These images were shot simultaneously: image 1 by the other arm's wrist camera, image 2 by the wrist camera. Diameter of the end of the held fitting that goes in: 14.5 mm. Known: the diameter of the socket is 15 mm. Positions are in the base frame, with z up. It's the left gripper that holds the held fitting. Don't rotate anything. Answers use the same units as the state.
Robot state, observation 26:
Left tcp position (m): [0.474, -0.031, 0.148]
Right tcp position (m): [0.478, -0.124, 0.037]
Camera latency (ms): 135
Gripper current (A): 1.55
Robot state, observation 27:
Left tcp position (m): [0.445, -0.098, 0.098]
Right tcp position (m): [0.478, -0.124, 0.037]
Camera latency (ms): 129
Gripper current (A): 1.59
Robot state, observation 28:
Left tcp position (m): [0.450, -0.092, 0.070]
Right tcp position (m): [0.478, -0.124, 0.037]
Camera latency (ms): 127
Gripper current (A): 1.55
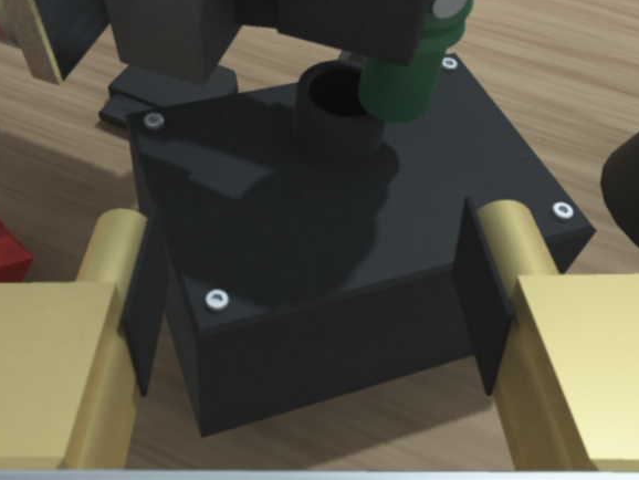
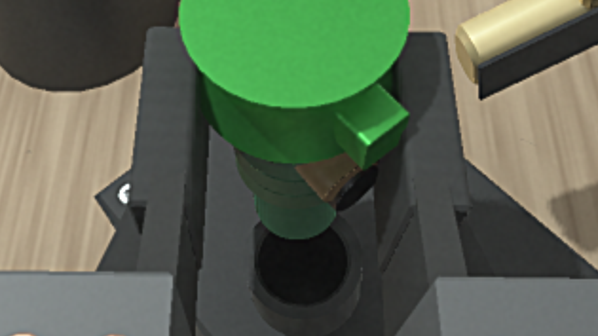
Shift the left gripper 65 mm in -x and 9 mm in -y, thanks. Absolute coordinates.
[0.385, -0.101, 0.070]
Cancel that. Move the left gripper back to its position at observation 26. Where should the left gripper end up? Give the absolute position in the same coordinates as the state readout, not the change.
[0.474, -0.031, 0.148]
